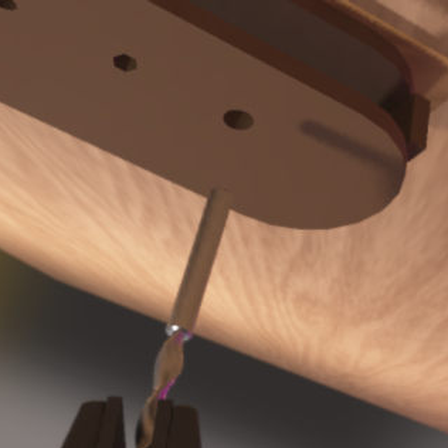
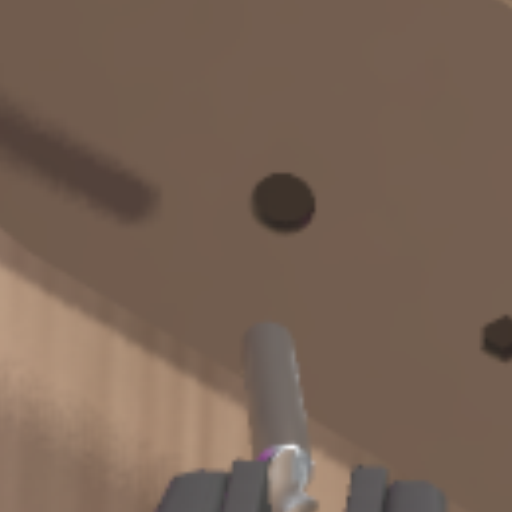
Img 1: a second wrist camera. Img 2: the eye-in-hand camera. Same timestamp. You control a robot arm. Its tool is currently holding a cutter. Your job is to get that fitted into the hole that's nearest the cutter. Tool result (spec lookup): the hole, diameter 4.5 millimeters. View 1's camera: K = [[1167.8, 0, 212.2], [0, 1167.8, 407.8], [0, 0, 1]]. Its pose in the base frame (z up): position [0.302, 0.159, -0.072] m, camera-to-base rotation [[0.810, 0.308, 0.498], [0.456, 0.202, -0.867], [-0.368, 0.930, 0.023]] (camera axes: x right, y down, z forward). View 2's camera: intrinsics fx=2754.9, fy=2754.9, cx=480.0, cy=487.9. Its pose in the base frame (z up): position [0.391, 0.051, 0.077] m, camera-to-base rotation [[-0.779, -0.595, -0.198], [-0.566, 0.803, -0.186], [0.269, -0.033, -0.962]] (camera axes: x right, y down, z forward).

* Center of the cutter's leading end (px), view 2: x=266, y=345
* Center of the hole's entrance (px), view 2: x=282, y=204
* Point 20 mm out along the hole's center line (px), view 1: x=217, y=236
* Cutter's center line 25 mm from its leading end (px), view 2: x=286, y=494

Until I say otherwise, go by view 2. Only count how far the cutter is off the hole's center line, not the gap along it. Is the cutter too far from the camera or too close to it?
Too far from the camera, by 4.5 mm.

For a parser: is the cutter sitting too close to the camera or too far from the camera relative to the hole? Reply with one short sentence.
It is too far from the camera.
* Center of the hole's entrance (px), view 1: x=238, y=119
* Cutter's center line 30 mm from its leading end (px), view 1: x=161, y=390

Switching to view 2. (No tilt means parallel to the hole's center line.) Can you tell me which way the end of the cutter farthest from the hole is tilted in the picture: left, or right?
Right

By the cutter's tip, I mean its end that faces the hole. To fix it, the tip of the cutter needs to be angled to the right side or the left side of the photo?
It needs to be angled to the right side.
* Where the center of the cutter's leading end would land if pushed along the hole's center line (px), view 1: x=239, y=99
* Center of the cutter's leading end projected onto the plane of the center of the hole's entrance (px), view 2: x=280, y=267
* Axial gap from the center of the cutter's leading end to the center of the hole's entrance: 16.2 mm
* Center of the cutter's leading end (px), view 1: x=221, y=194

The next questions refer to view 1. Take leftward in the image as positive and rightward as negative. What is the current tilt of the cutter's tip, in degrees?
-6°

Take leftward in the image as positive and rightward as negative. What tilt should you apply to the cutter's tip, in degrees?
6°
